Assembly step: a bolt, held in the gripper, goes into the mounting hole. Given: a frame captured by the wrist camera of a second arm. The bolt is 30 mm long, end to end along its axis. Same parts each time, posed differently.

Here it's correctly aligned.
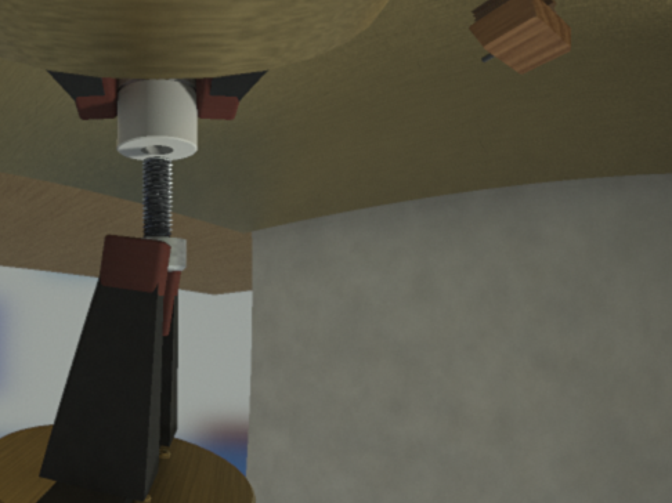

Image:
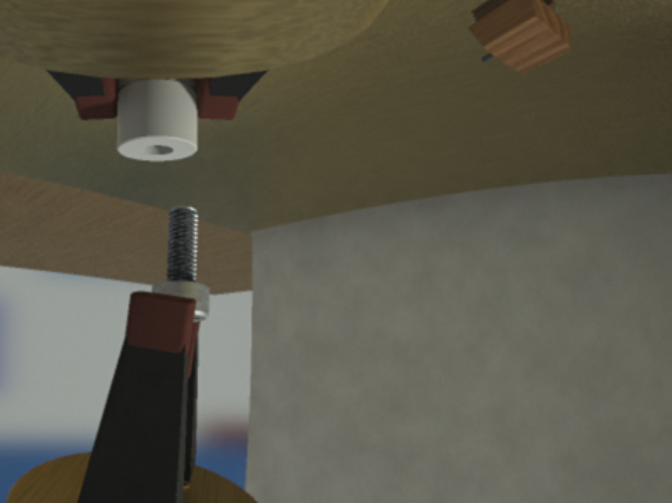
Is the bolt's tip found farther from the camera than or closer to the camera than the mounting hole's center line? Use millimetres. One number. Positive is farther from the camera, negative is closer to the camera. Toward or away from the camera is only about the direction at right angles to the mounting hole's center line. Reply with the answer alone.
5

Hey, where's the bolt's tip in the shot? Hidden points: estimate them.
(183, 211)

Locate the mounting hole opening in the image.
(157, 150)

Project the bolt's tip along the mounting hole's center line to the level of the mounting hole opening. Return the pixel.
(183, 155)
